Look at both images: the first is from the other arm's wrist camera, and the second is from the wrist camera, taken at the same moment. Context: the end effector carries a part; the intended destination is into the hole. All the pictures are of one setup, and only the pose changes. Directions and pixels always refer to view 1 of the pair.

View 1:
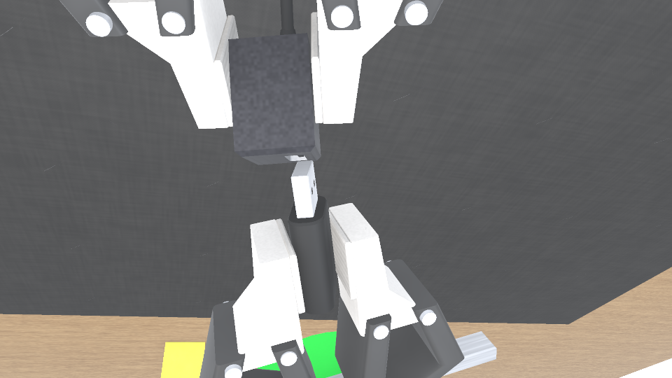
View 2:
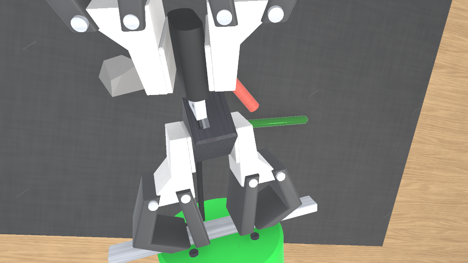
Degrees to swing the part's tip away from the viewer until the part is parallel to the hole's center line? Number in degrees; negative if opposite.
25.1

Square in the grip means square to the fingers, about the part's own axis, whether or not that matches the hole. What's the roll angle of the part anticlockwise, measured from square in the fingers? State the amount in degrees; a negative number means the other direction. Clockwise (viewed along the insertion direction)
19.5

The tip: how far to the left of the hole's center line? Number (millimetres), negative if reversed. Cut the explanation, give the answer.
-1.4

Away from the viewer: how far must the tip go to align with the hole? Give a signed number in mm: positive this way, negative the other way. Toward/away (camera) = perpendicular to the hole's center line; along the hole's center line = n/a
-1.3

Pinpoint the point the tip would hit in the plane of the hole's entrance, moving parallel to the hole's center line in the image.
(301, 158)

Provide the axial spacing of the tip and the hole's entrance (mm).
2.6 mm

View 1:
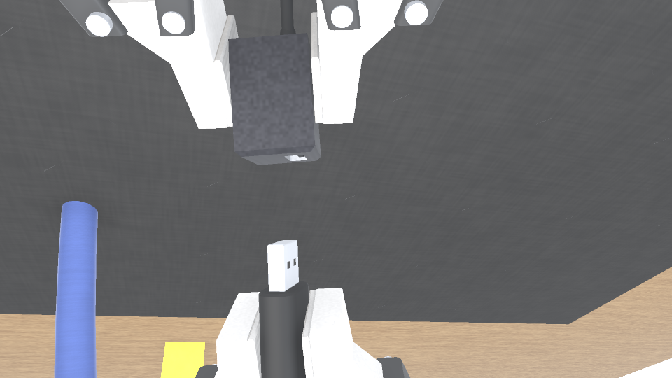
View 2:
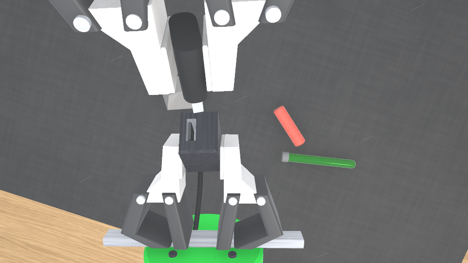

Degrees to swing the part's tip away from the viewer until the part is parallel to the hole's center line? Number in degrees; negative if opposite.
1.8

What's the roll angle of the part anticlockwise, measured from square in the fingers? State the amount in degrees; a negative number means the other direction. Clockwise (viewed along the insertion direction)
9.7

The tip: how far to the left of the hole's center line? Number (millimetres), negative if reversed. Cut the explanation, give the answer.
5.1

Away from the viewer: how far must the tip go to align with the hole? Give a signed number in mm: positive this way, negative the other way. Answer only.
-3.4

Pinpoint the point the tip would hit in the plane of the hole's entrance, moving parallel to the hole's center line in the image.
(277, 160)

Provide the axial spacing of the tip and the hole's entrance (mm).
22.1 mm

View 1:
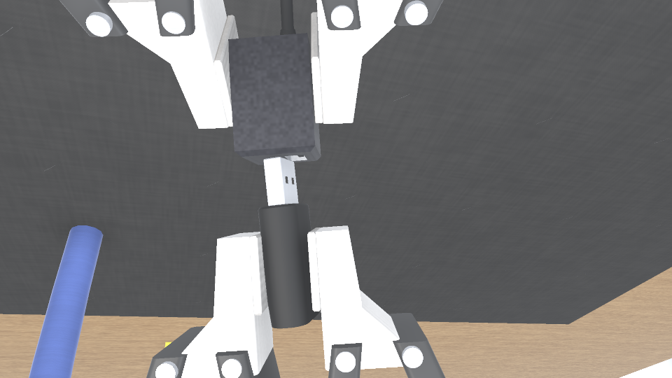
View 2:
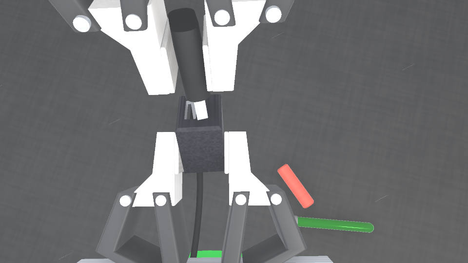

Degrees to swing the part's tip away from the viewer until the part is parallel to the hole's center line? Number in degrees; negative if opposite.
-1.3

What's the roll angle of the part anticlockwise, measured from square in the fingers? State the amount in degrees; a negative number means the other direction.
10.3

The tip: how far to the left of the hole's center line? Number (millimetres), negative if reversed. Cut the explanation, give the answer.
4.5

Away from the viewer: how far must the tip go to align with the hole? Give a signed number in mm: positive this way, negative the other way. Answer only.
0.6

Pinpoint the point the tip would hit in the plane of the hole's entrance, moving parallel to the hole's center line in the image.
(279, 158)

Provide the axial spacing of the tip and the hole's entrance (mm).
0.3 mm
